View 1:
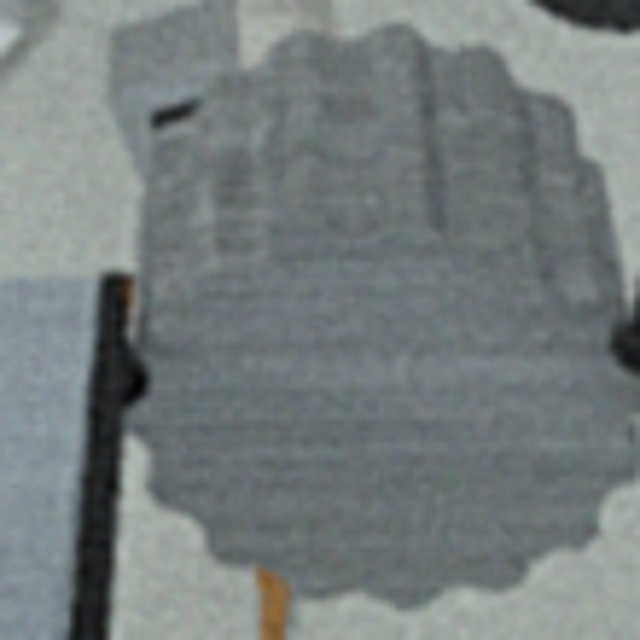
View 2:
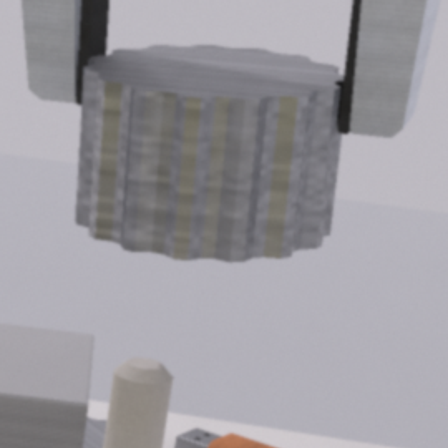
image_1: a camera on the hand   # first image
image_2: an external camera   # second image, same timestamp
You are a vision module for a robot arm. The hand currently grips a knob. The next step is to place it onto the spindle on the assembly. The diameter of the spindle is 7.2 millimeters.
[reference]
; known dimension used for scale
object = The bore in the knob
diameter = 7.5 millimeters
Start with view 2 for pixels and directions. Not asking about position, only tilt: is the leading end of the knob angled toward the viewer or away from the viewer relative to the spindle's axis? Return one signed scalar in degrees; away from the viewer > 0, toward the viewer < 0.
3
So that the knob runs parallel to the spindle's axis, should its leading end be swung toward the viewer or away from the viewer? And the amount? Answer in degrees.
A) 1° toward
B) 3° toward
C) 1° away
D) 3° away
B
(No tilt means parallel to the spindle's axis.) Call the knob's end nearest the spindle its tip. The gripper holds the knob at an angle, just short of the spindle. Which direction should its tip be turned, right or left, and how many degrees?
Left, 4 degrees
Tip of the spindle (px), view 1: [290, 64]
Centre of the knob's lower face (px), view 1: [371, 211]
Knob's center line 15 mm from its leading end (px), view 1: [382, 387]
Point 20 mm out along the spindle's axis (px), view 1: [309, 244]
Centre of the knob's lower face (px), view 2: [201, 224]
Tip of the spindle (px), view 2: [145, 363]
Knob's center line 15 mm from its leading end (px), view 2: [212, 96]
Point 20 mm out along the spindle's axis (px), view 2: [168, 201]
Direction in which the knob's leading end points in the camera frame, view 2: [-0.02, 0.90, 0.43]
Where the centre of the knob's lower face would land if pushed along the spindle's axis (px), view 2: [179, 368]
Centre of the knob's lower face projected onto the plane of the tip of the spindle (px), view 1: [347, 54]
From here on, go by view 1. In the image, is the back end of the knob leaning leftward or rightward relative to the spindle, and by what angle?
Leftward, 3°
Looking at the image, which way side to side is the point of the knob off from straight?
Right
